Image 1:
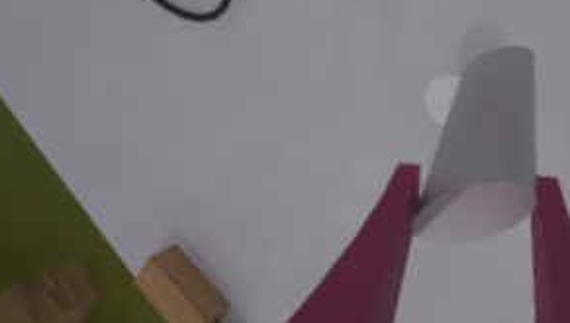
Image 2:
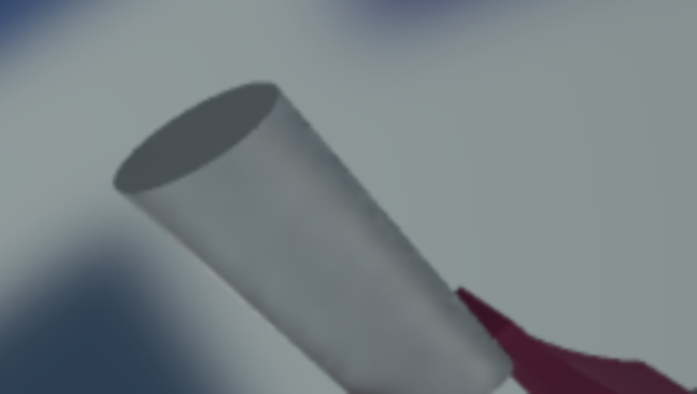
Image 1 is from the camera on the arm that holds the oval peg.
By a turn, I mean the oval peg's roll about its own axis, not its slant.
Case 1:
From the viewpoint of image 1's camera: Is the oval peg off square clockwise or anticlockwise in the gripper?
Anticlockwise

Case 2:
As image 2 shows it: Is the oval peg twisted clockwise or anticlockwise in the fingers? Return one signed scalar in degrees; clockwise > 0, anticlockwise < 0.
25

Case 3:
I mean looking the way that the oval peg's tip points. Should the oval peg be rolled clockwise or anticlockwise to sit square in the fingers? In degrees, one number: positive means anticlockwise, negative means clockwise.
-25
